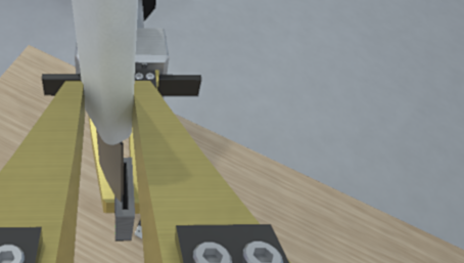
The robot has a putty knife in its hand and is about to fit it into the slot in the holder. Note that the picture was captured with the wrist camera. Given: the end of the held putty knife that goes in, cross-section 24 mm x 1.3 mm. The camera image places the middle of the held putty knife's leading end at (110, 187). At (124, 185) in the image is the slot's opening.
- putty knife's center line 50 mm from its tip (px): (108, 143)
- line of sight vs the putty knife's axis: 21.6°
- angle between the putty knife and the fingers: 62.7°
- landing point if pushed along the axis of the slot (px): (110, 188)
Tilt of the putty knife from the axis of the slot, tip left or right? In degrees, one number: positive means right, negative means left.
1.0
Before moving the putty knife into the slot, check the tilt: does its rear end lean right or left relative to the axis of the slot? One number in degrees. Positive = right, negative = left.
-1.0
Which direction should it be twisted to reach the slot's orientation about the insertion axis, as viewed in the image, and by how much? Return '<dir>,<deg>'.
clockwise,27.5
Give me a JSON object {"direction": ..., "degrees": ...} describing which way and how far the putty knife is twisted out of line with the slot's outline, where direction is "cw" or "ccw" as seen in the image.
{"direction": "ccw", "degrees": 27.5}
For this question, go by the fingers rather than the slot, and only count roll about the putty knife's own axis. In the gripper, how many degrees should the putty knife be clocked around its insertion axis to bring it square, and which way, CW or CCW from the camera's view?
27.5° CW
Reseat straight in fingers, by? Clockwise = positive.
+27.5°
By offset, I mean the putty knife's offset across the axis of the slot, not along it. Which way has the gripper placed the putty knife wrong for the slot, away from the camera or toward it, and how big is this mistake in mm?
Toward the camera, 1.9 mm.
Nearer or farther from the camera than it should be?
nearer
